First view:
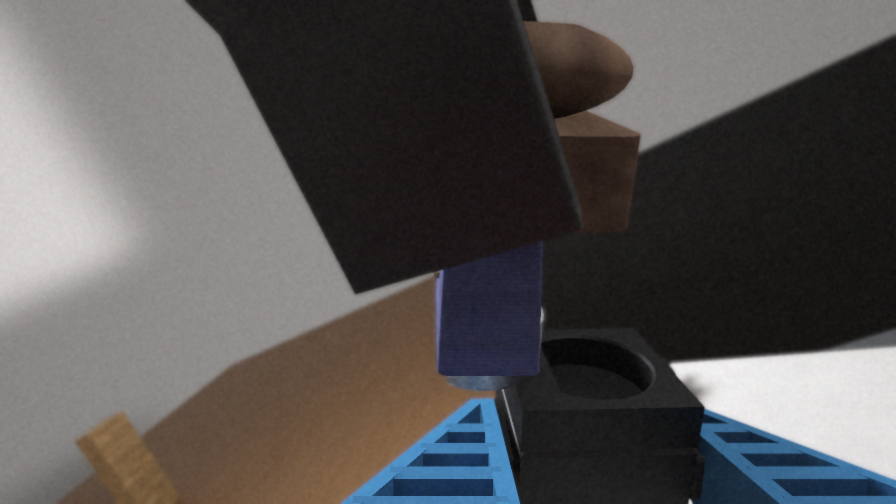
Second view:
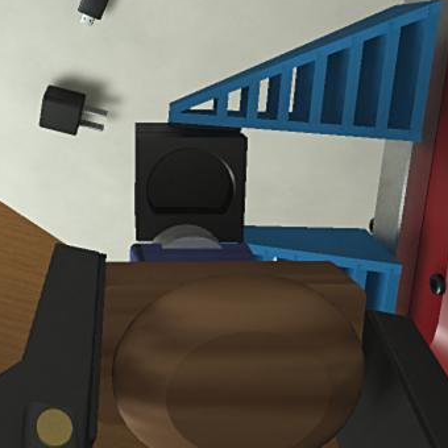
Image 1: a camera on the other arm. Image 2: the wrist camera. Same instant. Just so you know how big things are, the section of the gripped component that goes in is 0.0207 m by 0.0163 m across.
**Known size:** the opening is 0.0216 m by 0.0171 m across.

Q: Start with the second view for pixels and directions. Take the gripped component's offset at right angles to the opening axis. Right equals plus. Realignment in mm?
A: 7 mm
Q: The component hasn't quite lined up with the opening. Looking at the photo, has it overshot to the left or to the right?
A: It has overshot to the left.
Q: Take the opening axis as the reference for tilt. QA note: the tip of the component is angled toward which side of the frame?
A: Left
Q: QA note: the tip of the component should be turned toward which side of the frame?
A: Right
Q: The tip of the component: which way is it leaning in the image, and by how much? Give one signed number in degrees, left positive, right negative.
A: 5°
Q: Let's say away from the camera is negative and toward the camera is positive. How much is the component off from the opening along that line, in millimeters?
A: -17 mm
